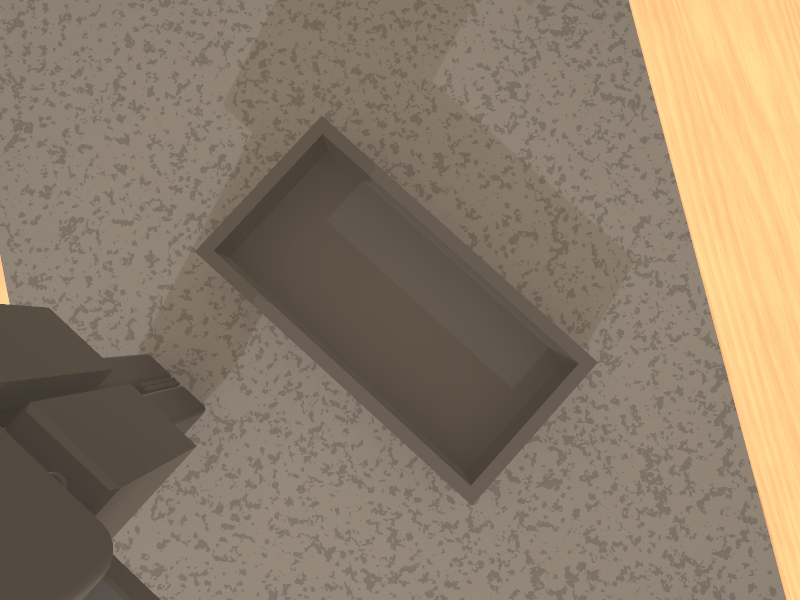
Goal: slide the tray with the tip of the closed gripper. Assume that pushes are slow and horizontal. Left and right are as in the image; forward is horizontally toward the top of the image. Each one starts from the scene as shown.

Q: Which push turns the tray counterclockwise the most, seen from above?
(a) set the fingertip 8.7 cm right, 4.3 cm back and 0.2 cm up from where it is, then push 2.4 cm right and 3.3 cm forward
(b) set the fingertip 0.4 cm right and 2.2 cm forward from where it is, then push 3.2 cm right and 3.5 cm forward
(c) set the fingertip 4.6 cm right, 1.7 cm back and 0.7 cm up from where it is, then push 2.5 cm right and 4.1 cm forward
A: (a)

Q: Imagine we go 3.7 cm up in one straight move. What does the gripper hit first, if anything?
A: Nothing

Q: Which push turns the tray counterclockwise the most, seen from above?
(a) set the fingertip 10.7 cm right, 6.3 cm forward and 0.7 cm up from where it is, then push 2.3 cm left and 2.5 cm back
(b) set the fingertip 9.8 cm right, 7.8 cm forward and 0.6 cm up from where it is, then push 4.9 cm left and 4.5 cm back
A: (b)

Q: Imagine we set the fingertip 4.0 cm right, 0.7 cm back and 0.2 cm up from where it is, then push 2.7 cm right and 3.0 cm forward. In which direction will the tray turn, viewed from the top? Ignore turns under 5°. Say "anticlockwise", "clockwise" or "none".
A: none

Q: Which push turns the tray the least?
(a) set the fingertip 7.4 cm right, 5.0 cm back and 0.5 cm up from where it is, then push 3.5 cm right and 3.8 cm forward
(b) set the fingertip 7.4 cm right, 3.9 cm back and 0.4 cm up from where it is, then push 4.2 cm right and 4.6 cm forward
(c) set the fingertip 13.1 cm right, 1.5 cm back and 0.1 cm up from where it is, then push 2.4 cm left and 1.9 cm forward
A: (c)

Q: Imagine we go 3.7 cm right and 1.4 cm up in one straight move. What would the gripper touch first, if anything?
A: Nothing

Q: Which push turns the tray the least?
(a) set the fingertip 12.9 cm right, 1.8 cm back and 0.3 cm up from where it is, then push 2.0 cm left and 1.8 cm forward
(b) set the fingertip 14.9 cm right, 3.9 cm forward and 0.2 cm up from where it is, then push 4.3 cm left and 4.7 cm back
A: (a)

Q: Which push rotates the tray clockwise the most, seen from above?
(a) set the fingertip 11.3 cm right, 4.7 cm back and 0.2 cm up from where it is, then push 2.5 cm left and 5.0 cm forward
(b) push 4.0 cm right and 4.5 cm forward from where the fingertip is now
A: (b)

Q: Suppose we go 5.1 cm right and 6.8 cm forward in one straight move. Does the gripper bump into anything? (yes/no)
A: yes
